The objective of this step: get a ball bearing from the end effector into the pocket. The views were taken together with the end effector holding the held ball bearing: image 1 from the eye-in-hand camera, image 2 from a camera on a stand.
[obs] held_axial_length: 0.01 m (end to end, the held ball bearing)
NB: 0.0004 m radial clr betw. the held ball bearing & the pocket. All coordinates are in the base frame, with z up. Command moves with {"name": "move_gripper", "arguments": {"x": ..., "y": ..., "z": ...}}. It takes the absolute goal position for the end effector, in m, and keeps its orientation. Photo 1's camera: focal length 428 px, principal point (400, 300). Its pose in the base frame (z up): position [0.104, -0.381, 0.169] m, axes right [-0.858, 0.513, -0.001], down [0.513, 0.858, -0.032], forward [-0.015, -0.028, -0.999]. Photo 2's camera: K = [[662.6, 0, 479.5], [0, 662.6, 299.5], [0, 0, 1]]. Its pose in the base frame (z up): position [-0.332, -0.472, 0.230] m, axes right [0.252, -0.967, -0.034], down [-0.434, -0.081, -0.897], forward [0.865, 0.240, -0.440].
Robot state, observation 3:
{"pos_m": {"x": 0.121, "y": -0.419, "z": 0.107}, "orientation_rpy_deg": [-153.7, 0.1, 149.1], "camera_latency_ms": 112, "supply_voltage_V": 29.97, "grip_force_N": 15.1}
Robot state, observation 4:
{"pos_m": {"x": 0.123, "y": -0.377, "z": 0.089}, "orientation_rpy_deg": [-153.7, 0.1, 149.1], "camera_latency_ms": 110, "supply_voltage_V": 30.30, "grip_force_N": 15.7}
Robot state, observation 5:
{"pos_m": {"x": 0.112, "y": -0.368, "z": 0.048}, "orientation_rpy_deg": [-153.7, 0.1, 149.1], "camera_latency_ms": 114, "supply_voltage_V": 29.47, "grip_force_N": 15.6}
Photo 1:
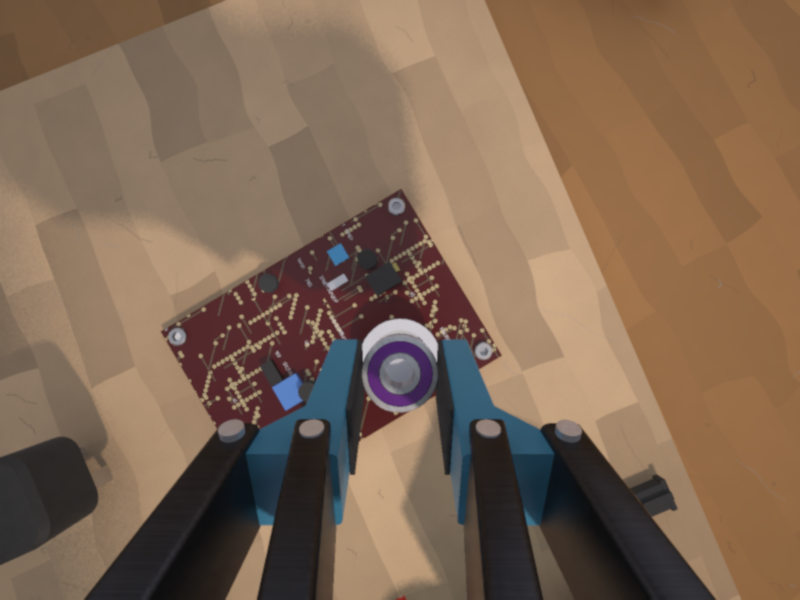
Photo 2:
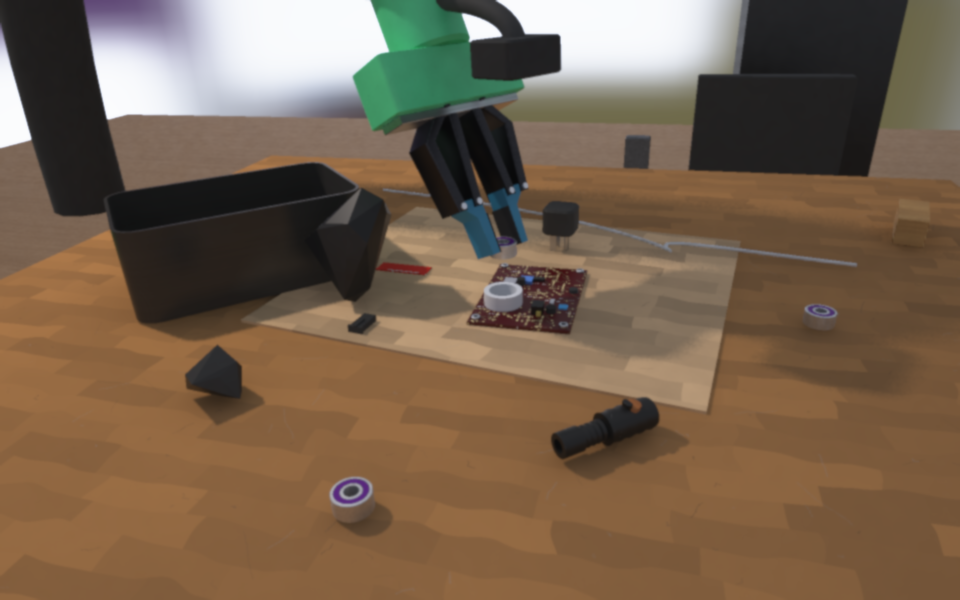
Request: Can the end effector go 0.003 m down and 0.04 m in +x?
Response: {"name": "move_gripper", "arguments": {"x": 0.152, "y": -0.368, "z": 0.045}}
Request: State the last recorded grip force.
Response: 15.6 N
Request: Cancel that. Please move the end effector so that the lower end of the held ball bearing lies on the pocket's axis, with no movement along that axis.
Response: {"name": "move_gripper", "arguments": {"x": 0.112, "y": -0.367, "z": 0.048}}
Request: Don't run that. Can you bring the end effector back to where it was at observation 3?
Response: {"name": "move_gripper", "arguments": {"x": 0.121, "y": -0.419, "z": 0.107}}
